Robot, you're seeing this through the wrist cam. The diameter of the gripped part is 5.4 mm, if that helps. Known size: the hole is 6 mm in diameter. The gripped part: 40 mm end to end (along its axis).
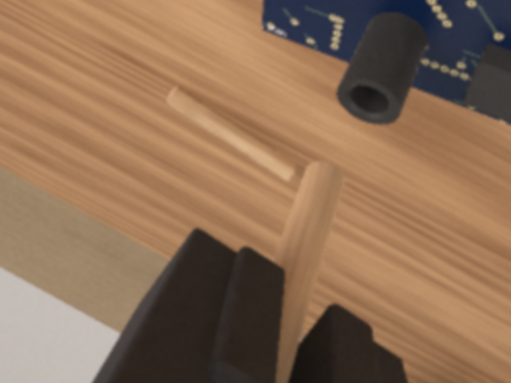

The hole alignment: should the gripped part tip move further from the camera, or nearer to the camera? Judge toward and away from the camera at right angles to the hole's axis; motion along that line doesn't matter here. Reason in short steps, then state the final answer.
Tip at x=326, y=171, hole at x=368, y=102
Gap along the axis ≈ 11.3 mm
Pushed straight in, it lands at x=355, y=108
Its miss has a component of 11.3 px further from the camera
Scale that way ≈ 4.1 px/mm
Offset = 11.3 / 4.1 = 2.8 mm
Final answer: Nearer

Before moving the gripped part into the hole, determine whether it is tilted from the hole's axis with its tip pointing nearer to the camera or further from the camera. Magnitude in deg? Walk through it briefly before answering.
If it were straight, the gripped part would be seen about 61° from end-on
It's seen about 48° from end-on
Its rear end leans 61 - 48 = 13° nearer to the camera, so its tip points further from the camera
Final answer: Further, 13 deg

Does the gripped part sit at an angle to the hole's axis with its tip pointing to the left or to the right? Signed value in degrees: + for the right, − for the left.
-5

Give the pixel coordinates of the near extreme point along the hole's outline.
x=373, y=90

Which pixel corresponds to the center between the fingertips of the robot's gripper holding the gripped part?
x=271, y=335

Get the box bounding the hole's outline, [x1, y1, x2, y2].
[348, 87, 388, 116]

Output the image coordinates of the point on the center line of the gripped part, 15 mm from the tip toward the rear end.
x=295, y=267

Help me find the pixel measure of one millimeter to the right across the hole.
7.1

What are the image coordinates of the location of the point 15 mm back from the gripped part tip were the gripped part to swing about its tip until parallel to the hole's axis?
x=279, y=274
